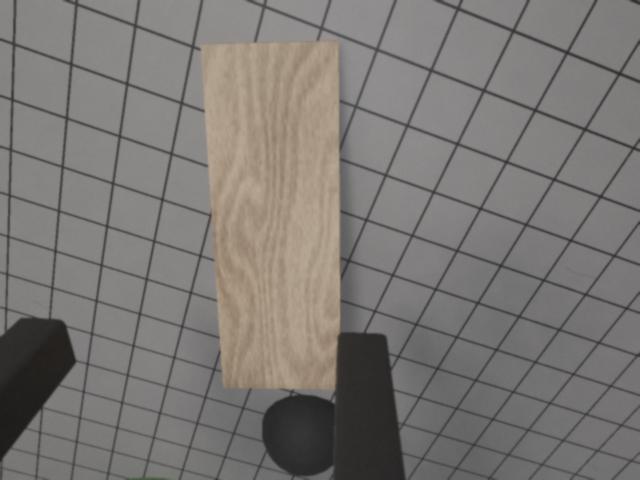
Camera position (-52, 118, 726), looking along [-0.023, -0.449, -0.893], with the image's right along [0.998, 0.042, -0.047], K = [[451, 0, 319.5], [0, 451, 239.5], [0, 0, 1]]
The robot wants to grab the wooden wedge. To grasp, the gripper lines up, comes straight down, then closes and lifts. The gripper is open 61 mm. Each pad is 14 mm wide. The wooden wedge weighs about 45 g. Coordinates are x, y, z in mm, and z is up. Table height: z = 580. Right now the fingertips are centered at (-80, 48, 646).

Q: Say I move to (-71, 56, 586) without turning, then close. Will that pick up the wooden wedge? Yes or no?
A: Yes

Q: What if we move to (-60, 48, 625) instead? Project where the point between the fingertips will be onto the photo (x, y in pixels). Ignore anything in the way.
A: (298, 301)

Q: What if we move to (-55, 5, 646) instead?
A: (308, 478)

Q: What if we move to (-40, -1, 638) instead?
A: (358, 470)
